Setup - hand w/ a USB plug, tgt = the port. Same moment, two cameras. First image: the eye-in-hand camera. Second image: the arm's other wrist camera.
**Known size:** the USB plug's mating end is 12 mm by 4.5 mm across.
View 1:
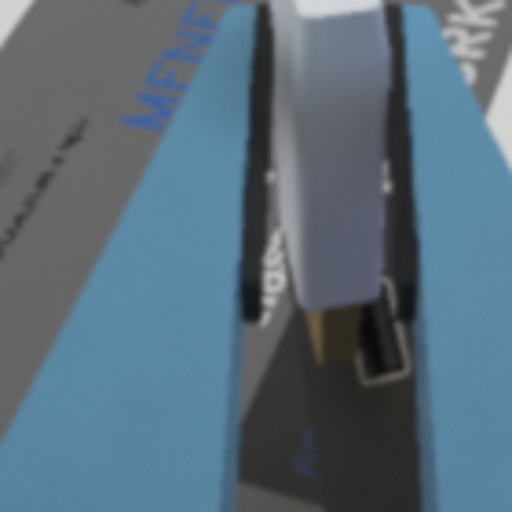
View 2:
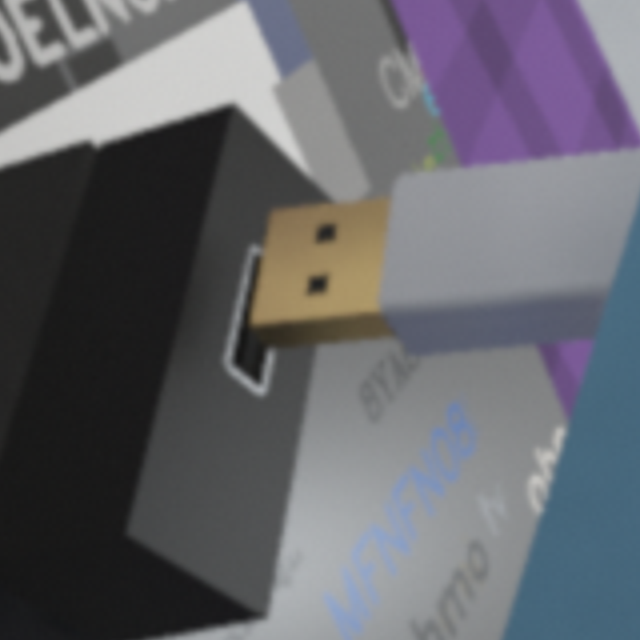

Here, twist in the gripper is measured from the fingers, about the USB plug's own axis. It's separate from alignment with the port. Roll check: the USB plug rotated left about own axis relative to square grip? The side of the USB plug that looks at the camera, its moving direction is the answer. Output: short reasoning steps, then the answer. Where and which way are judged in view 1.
Across its leading end, its midline runs from (308, 321) to (347, 315)
Square in the fingers, that would run from (308, 318) to (348, 318)
So it's rolled about 11° right
So: No
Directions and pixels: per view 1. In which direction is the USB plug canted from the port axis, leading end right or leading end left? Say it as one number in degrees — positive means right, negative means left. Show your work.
Leading end at (328, 318)
30 mm back along its center line: (328, 140)
If it were straight, that would be at (257, 154)
The difference has a component of 70.6 px right
At about 10.2 px/mm, that's 70.6 / 10.2 = 6.9 mm
Its tail end leans asin(6.9 / 30) = 13° that way, so its leading end points left
So: -13
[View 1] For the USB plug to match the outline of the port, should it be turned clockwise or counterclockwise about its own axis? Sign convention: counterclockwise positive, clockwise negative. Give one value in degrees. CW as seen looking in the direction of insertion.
-2
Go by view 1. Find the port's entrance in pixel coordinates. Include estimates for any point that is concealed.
(376, 330)
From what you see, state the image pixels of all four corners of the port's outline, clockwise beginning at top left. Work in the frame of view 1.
(347, 292), (386, 281), (406, 370), (365, 382)
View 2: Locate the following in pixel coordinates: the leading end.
(268, 279)
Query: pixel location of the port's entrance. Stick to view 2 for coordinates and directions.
(257, 319)
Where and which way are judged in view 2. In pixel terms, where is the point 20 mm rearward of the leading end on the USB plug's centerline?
(490, 256)
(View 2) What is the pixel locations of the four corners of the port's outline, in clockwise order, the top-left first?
(253, 250), (284, 277), (261, 390), (228, 364)
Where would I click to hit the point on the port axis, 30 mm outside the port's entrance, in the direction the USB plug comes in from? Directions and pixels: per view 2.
(553, 242)
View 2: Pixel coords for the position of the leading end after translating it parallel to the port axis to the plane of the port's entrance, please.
(226, 290)
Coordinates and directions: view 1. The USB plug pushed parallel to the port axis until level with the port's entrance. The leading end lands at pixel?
(337, 339)
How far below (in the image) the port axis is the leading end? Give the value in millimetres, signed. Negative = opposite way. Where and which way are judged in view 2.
-3.2
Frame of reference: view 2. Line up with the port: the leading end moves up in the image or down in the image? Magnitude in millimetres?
3.2 mm down
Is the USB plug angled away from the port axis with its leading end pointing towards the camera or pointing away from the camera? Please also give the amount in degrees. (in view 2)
10 deg towards
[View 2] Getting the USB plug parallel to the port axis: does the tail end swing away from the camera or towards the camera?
Towards
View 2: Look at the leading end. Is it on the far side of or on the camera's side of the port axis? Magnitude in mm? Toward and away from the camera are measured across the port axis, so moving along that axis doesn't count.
3.4 mm to the camera's side
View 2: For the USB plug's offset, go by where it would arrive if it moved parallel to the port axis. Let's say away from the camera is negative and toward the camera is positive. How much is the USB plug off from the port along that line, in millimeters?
+3.4 mm
